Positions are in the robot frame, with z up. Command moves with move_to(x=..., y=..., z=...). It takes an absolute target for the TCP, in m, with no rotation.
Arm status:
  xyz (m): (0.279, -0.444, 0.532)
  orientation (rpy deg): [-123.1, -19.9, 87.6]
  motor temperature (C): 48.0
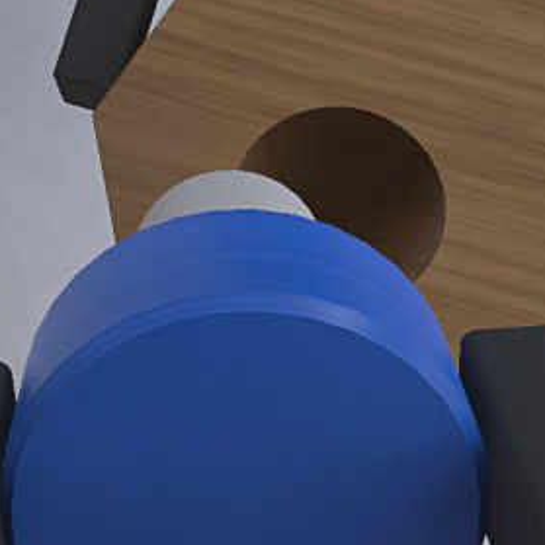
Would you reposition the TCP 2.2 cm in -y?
move_to(x=0.279, y=-0.466, z=0.532)
